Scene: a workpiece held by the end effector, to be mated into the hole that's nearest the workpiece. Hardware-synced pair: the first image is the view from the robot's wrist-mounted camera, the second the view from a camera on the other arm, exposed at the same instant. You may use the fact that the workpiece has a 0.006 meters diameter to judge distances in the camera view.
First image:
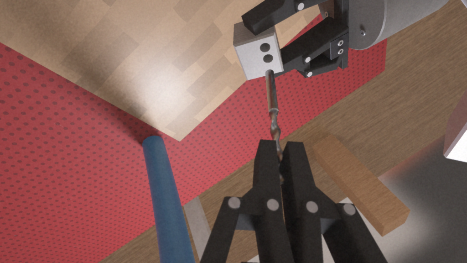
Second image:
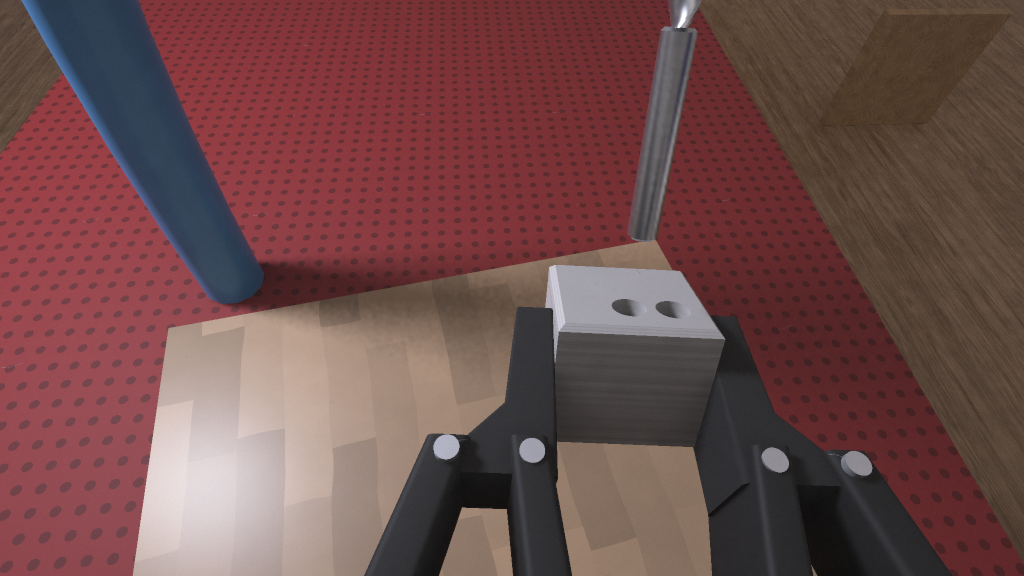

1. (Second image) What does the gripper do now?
It's lined up and straight, so guide it straight in.
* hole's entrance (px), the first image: [268, 58]
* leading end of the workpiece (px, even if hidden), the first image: [269, 72]
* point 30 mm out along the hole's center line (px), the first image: [270, 86]
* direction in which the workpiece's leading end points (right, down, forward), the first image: [0.03, -0.78, 0.62]
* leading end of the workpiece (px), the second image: [641, 237]
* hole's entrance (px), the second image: [629, 307]
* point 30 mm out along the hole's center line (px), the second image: [654, 166]
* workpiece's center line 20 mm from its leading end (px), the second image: [660, 134]
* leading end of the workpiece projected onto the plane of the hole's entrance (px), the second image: [629, 307]
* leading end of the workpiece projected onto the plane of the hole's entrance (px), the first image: [268, 58]
